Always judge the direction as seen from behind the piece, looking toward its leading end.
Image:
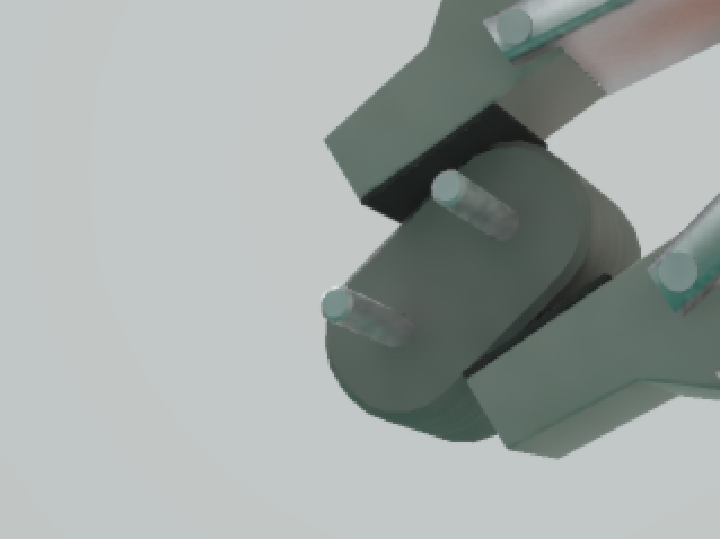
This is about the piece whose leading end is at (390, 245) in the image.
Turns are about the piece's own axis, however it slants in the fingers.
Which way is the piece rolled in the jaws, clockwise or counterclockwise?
clockwise
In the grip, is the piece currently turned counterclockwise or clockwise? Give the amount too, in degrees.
11° clockwise
